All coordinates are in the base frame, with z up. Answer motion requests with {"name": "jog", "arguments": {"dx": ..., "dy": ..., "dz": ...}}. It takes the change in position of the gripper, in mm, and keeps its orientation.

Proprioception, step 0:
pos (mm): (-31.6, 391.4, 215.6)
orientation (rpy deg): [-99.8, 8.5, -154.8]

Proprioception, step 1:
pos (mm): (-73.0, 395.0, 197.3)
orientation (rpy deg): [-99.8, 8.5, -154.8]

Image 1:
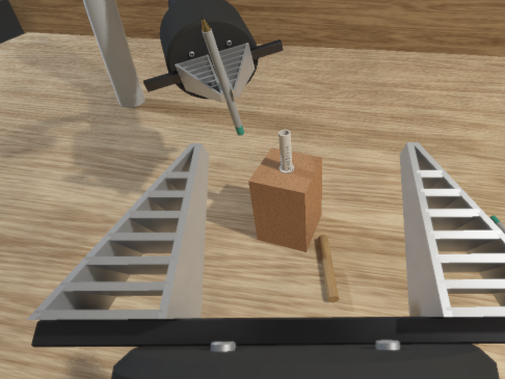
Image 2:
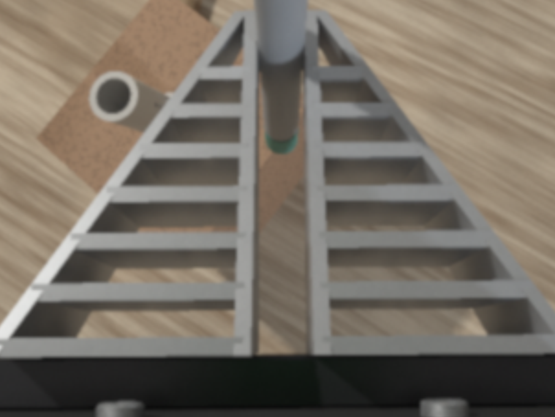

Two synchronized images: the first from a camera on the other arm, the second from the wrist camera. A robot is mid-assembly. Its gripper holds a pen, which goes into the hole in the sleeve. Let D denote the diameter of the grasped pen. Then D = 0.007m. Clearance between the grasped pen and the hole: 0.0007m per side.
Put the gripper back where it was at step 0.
{"name": "jog", "arguments": {"dx": 41.4, "dy": -3.6, "dz": 18.3}}

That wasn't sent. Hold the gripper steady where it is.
{"name": "jog", "arguments": {"dx": 0.0, "dy": 0.0, "dz": 0.0}}
